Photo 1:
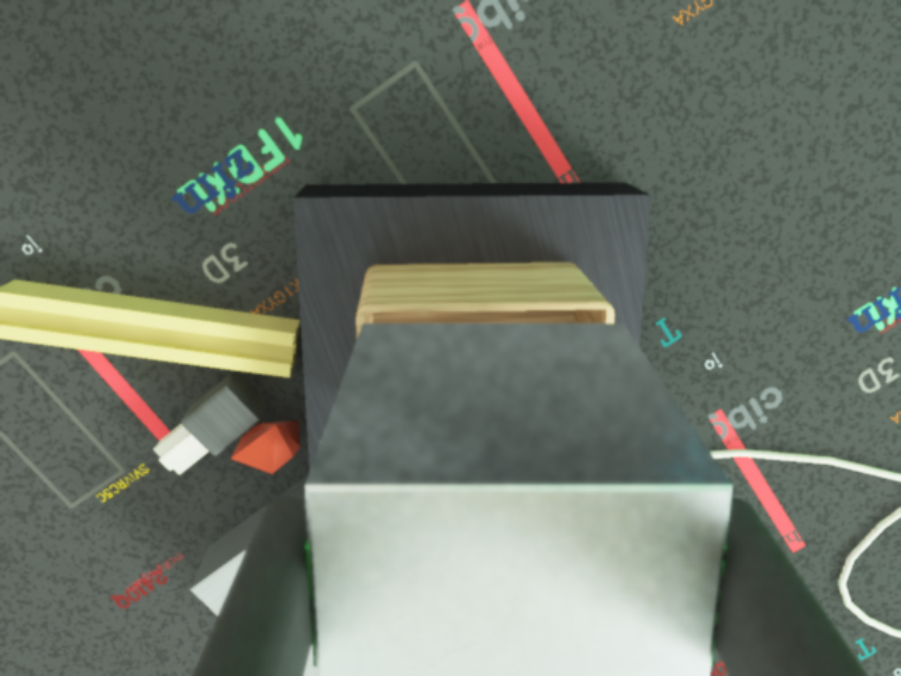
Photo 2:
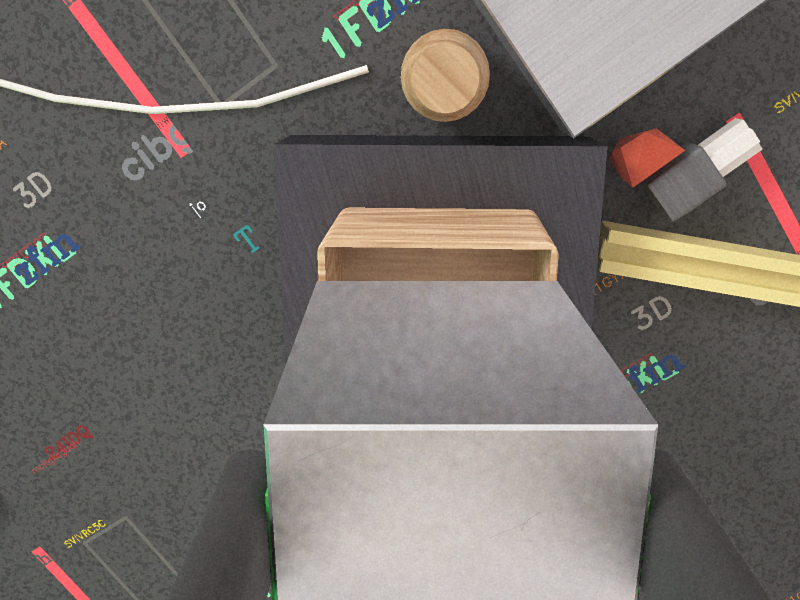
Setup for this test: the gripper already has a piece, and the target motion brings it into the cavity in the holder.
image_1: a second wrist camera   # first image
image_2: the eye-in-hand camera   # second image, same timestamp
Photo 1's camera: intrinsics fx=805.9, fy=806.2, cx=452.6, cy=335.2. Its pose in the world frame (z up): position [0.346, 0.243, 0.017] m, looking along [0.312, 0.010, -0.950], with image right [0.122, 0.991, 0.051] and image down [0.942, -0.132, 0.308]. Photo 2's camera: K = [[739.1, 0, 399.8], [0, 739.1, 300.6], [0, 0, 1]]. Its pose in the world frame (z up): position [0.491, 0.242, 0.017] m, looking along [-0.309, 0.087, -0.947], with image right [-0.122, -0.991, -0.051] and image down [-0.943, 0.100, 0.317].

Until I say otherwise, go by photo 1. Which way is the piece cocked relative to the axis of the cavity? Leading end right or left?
Right
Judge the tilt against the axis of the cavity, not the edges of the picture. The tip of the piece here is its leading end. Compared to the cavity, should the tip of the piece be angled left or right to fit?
Left.
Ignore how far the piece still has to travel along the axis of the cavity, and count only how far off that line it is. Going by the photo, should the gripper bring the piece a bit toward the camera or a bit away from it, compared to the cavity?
A bit away from the camera, 2.8 mm.
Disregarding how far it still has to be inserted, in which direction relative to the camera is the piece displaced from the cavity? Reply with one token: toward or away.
toward
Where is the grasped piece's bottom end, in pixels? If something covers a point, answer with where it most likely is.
(491, 413)
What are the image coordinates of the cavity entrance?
(485, 397)
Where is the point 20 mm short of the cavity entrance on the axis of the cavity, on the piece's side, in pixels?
(493, 431)
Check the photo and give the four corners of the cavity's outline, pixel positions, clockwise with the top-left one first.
(364, 312), (607, 309), (596, 475), (370, 480)
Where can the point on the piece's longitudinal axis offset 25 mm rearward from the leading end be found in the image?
(497, 465)
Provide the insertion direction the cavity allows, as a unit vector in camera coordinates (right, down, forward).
[-0.05, -0.31, 0.95]
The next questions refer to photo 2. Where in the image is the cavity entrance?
(435, 329)
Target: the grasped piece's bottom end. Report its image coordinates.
(435, 364)
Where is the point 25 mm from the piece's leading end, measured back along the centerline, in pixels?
(441, 410)
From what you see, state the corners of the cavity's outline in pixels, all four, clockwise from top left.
(324, 246), (551, 249), (540, 407), (329, 402)
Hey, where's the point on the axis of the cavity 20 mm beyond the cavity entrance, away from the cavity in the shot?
(435, 359)
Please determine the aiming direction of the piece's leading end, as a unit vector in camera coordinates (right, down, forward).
[0.00, -0.31, 0.95]
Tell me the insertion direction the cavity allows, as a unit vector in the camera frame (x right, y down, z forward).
[0.05, -0.32, 0.95]
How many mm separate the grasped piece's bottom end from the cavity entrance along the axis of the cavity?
16.3 mm
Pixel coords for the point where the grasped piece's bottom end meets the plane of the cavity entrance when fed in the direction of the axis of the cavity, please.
(436, 339)
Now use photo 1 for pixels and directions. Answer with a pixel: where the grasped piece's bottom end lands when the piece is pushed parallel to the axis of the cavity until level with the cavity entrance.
(485, 386)
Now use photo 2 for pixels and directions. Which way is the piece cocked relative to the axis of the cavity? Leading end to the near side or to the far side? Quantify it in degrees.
0 deg
